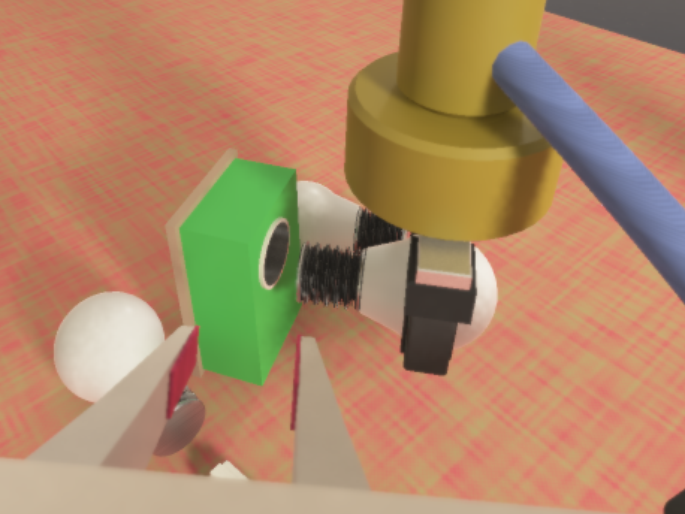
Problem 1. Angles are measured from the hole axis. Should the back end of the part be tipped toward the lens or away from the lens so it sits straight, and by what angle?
Toward the lens, 8°
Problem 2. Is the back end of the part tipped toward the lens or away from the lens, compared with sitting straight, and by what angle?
Away from the lens, 8°
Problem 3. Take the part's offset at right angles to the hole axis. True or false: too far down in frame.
True
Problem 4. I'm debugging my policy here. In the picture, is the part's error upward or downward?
Downward
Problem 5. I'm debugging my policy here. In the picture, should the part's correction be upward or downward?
Upward
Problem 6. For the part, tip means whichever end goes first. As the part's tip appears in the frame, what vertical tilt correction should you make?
Tip tilted up
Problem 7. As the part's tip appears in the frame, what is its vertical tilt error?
Tip tilted down
